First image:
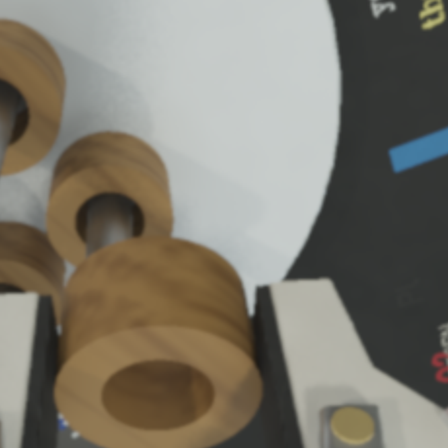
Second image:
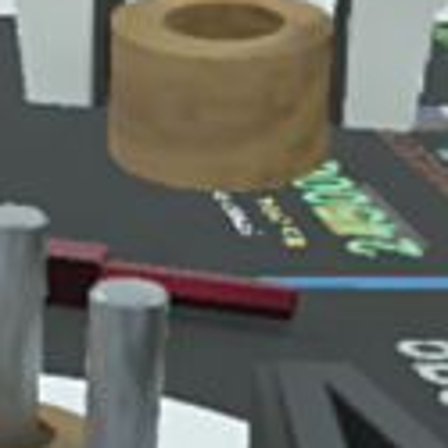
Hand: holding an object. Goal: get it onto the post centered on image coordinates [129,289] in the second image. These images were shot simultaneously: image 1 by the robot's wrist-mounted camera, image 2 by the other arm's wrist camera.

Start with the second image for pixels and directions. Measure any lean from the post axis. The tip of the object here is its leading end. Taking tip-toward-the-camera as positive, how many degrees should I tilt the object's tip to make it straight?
7.8 degrees
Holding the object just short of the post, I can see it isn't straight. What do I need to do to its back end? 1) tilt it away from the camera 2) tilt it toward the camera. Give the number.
1
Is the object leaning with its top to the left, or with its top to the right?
Top to the left
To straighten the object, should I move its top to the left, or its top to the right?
Top to the right
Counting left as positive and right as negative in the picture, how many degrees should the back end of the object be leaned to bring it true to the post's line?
-2.1°
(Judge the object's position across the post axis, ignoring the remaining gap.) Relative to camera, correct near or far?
Near
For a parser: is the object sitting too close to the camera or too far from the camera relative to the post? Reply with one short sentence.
It is too far from the camera.
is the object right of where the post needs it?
yes
